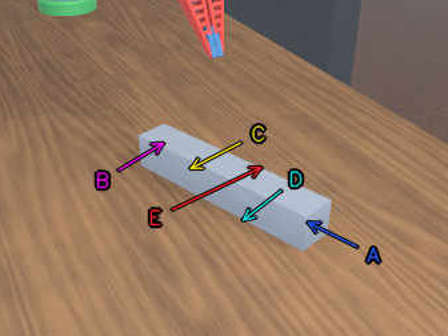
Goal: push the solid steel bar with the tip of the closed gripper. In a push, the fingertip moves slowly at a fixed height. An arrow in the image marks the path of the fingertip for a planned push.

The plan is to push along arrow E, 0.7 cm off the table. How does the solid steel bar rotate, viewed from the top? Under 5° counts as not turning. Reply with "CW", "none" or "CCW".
CW
